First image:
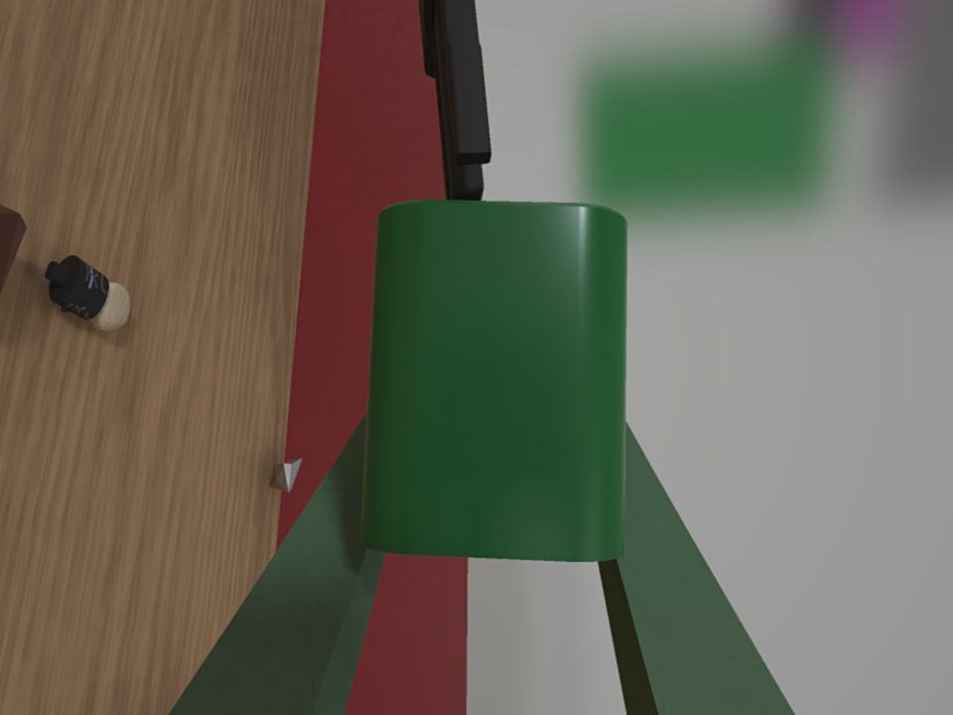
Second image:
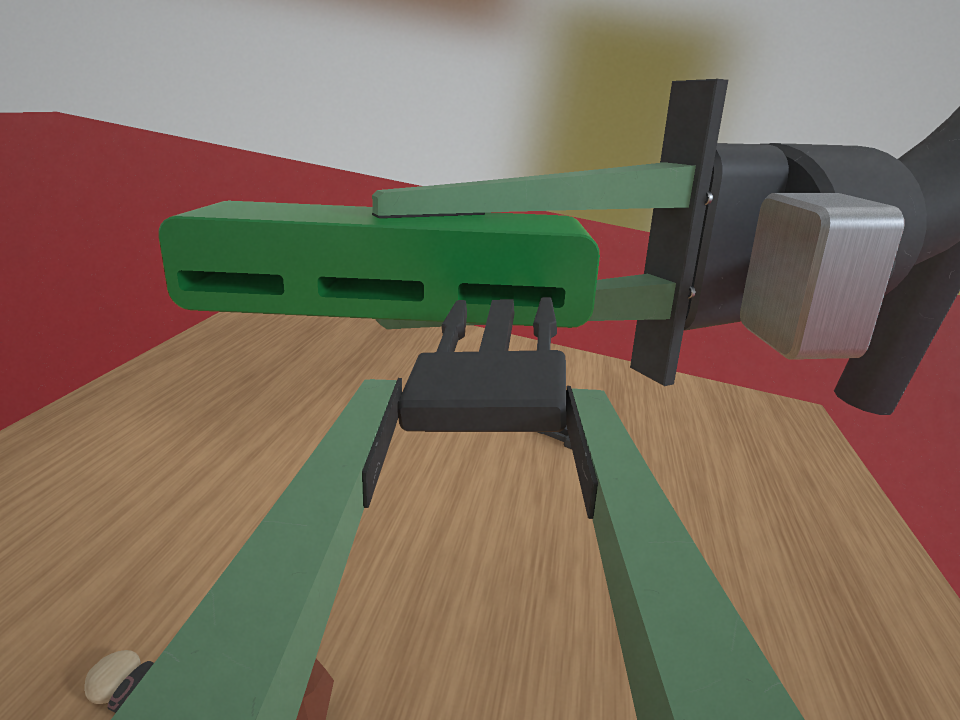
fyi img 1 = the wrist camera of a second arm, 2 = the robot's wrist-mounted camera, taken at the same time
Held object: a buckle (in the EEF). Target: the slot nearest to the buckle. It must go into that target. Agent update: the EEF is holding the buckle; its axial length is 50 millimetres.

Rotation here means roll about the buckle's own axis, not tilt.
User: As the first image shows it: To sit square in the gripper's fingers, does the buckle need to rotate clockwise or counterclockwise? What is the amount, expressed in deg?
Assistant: 7.0° counterclockwise
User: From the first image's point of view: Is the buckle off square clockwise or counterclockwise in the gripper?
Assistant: Clockwise
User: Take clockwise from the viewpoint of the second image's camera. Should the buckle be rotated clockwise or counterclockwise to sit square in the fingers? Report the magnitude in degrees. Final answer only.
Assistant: 7.0° clockwise
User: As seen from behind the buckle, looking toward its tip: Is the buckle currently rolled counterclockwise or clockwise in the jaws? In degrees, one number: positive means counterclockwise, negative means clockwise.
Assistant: 7.0
